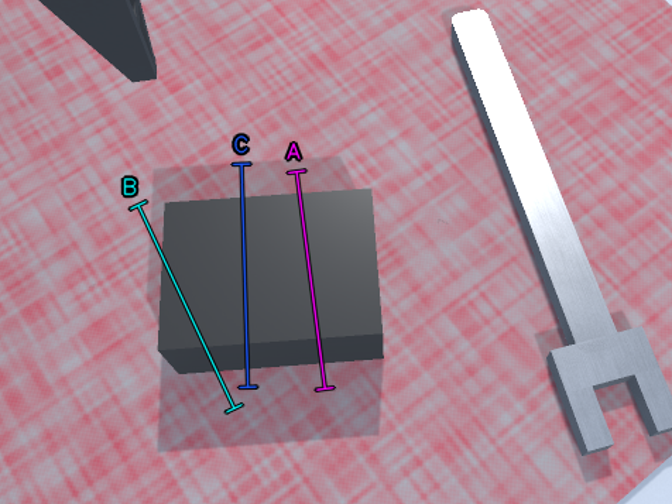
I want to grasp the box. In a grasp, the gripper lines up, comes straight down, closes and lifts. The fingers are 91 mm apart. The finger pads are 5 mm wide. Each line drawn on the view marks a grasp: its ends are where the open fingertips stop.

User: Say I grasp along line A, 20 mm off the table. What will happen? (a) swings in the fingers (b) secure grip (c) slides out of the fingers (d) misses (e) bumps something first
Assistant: b
